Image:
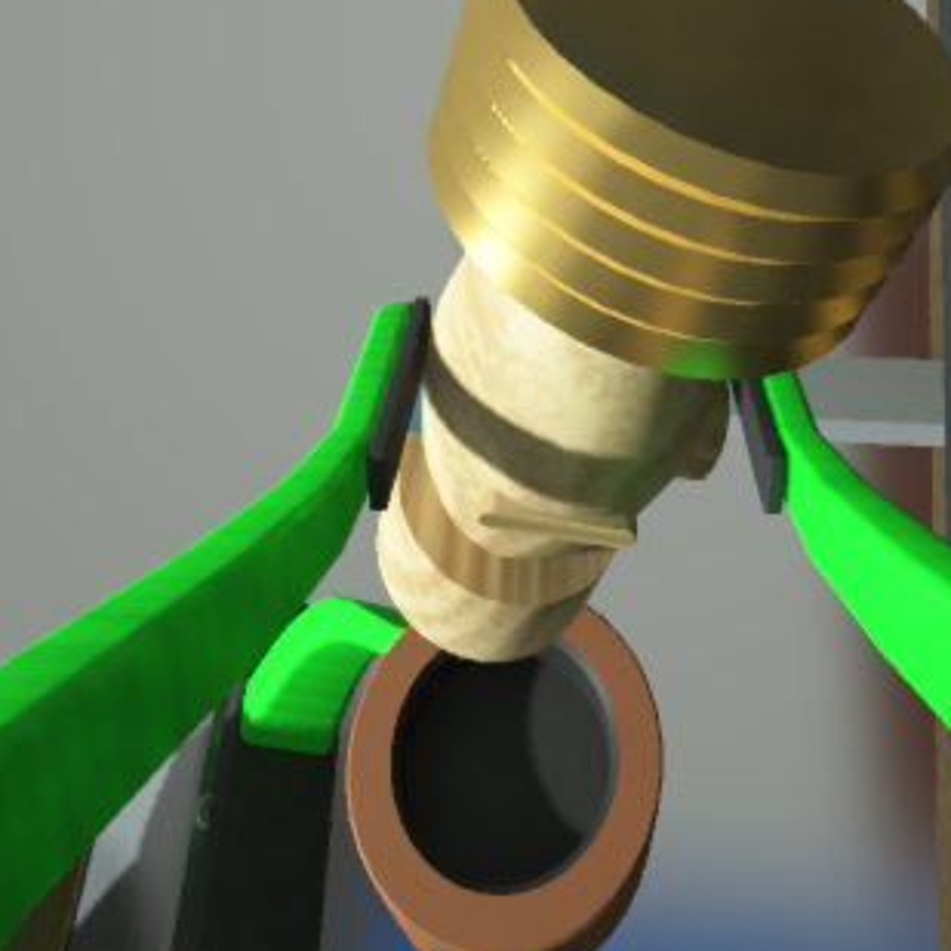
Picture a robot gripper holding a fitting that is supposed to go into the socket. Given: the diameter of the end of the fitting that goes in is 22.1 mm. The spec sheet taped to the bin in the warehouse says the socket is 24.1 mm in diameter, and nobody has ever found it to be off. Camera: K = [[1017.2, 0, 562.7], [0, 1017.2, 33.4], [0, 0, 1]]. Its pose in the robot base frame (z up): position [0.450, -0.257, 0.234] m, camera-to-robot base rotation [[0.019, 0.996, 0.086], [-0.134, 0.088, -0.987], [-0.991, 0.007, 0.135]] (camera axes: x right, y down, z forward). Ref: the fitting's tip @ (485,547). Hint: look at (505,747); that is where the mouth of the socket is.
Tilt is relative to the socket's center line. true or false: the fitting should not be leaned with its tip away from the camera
false

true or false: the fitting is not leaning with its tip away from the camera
true

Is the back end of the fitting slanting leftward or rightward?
It slants rightward.

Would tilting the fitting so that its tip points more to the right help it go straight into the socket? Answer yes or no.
yes

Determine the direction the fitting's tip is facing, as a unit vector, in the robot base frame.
[0.83, -0.43, 0.36]

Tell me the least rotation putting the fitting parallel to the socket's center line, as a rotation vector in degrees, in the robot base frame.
[10, 13, -8]

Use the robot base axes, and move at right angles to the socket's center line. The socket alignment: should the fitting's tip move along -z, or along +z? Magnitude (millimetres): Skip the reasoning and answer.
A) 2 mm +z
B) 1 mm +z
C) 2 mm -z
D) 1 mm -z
C

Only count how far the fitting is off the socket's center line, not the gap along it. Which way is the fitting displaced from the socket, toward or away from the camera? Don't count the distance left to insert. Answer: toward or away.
away

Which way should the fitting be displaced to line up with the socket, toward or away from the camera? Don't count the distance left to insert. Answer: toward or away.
toward
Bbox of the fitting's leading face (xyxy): [381, 451, 583, 660]
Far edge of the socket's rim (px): (489,633)
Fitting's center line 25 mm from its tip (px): (552,400)
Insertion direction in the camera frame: [0.01, 0.75, 0.66]
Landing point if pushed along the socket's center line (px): (499,655)
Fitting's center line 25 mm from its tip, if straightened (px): (468,422)
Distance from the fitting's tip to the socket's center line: 9 mm
